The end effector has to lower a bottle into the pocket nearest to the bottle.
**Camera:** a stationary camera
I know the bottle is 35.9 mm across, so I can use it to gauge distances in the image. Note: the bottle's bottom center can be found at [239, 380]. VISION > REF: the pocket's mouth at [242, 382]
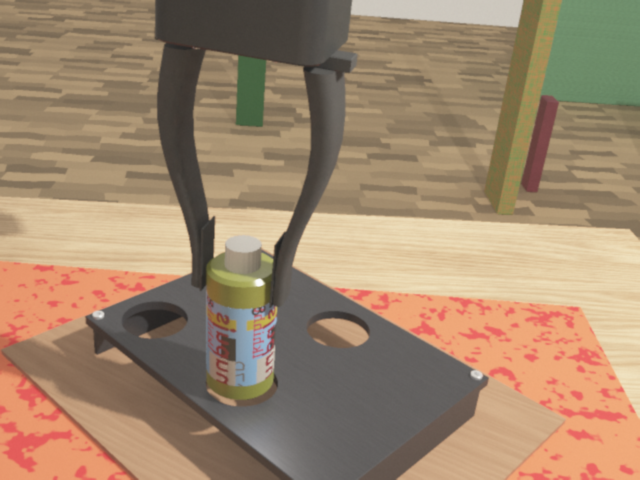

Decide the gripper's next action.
Move the bottle 0.1 cm right and 0.3 cm farther from the camera. Then slide it straight in.
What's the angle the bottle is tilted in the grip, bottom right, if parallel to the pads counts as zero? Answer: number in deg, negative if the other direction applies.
2
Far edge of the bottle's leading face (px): [240, 362]
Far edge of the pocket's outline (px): [243, 360]
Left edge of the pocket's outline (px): [205, 381]
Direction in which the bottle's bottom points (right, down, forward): [-0.07, 0.88, 0.47]
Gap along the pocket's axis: 0.3 cm
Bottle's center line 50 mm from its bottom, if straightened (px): [243, 303]
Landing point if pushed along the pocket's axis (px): [239, 385]
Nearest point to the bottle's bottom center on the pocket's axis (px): [242, 377]
